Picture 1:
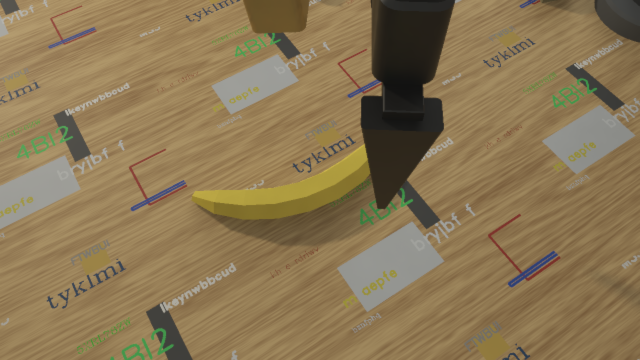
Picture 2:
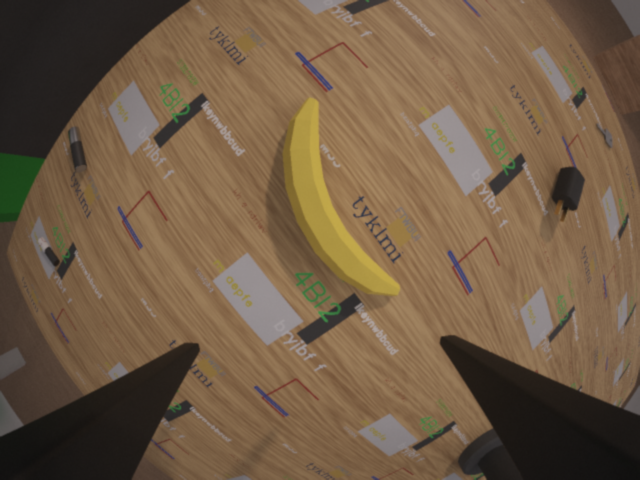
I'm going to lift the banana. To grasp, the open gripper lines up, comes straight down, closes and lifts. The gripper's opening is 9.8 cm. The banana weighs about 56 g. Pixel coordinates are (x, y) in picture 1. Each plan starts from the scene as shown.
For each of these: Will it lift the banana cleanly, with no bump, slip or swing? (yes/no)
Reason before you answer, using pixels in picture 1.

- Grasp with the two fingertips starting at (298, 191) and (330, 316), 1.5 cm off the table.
Way in: a finger hits the banana at (299, 182).
Answer: no

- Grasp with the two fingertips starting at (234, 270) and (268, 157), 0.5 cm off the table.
Way in: clear.
The fingers overlap it by 1.8 cm from their tips.
Width at the pads: 2.7 cm
Once gripped, the pads press on it about 10° from head-on.
Weight: about 56 g
Center of mass: (300, 188), 3.9 cm horizontally from the middle of where it's gripped
The pads can hold that.
Answer: yes

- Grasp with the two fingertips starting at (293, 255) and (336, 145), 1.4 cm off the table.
Way in: clear.
The fingers overlap it by 0.9 cm from their tips.
They meet a corner or a slope.
That's too steep for friction to hold.
Answer: no

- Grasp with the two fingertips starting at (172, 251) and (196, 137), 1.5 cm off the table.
Way in: clear.
Between the pads: nothing. They close 1.6 cm to the side of it.
Answer: no

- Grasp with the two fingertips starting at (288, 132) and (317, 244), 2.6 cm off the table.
Way in: clear.
Between the pads: nothing. They close 0.2 cm short of it.
Answer: no
